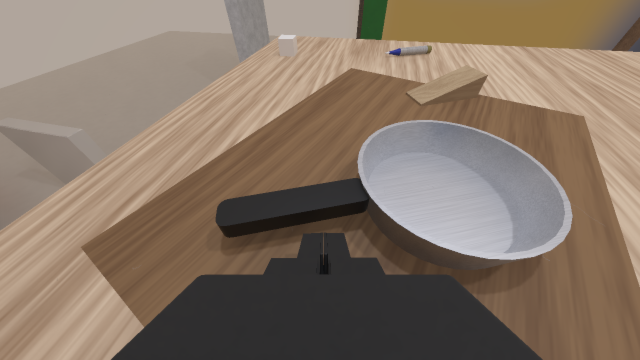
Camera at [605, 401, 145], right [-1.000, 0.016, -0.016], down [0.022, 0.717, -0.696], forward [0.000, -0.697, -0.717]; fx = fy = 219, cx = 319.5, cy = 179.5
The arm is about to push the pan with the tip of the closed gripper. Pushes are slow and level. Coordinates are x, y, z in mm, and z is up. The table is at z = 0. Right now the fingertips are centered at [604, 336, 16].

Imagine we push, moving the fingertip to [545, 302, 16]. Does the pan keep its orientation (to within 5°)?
Yes

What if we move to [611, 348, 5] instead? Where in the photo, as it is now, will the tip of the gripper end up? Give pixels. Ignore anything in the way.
[311, 274]

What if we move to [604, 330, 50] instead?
[323, 209]
